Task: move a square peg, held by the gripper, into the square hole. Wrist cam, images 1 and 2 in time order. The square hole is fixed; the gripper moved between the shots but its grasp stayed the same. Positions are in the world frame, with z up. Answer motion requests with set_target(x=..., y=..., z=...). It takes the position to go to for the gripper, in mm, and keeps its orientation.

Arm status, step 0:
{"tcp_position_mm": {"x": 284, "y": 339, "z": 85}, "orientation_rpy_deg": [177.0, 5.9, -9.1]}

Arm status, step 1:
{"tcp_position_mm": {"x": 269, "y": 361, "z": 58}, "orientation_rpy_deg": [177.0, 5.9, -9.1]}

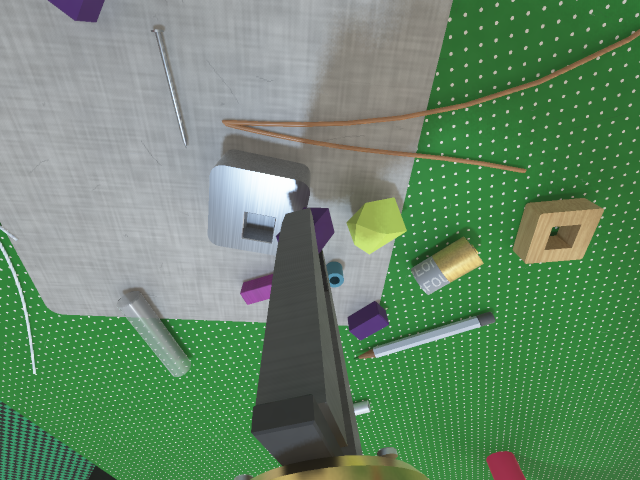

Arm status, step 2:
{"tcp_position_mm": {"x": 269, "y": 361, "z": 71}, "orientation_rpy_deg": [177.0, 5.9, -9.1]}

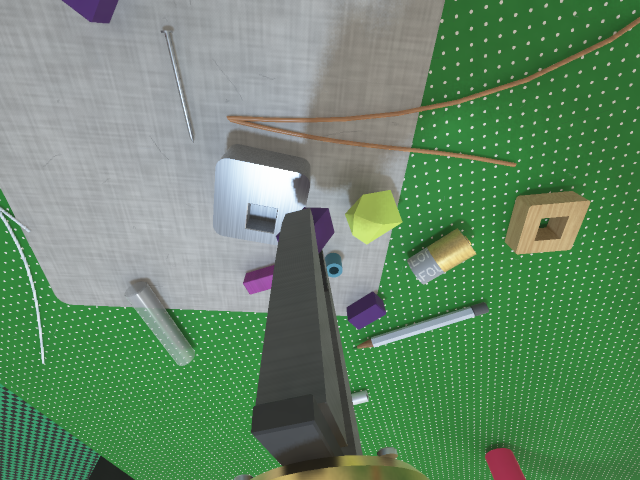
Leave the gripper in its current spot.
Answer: set_target(x=269, y=361, z=71)
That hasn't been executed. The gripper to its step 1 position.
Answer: set_target(x=269, y=361, z=58)
